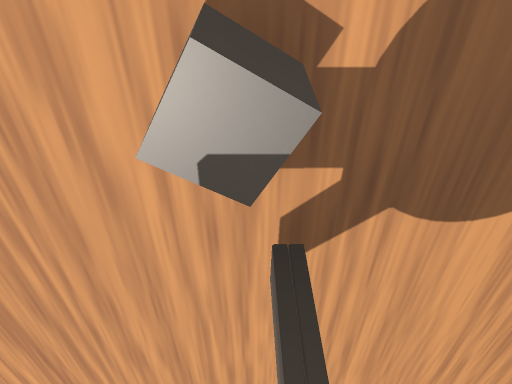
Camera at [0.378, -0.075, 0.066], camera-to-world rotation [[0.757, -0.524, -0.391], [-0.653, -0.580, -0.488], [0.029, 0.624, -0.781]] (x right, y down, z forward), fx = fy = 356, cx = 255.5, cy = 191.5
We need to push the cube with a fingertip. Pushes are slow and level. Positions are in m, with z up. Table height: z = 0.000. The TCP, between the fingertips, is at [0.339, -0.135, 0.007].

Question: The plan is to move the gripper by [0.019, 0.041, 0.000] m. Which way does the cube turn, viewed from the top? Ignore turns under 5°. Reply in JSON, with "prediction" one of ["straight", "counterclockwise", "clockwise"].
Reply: {"prediction": "straight"}

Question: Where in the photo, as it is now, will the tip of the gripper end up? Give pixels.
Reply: [229, 98]
